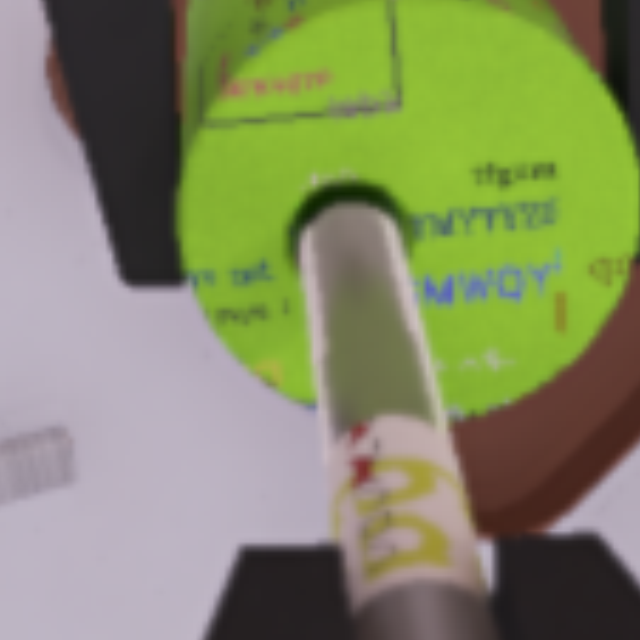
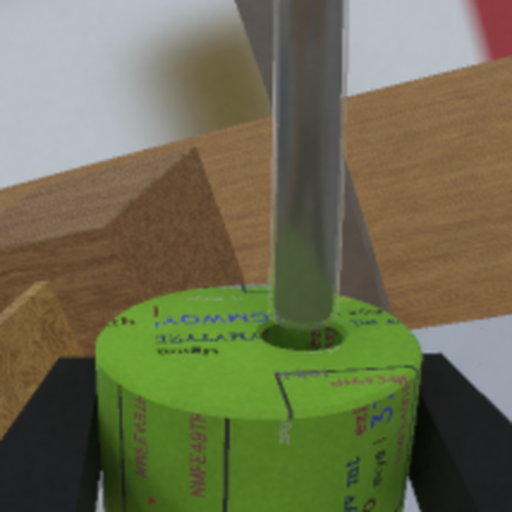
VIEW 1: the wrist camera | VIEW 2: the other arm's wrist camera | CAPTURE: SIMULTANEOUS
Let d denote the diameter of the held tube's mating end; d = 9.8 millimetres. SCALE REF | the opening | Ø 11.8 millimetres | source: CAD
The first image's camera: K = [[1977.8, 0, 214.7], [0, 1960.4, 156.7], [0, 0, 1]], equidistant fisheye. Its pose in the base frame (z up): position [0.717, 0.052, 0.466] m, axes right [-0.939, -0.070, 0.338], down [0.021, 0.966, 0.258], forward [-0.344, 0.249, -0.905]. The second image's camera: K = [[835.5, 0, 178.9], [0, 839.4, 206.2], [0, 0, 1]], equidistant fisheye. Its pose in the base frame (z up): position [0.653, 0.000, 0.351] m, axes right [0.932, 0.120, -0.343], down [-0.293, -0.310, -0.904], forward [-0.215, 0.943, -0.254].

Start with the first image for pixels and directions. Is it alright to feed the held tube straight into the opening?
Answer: Yes. It's lined up and straight, so slide it straight in.
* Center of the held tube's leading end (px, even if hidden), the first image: [350, 247]
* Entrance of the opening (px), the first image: [349, 239]
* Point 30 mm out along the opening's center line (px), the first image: [372, 368]
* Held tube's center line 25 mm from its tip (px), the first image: [369, 354]
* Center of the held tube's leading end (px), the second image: [303, 318]
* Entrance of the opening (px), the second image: [302, 332]
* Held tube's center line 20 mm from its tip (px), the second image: [308, 178]
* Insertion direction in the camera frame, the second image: [0.01, 0.97, 0.24]
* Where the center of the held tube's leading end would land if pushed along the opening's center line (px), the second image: [302, 332]
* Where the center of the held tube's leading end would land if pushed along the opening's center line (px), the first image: [349, 239]

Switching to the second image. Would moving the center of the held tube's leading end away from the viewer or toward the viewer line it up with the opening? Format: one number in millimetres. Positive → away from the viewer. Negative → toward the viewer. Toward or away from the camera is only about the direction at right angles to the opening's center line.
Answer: 0

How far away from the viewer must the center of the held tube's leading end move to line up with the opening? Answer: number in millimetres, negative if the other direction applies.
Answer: 0
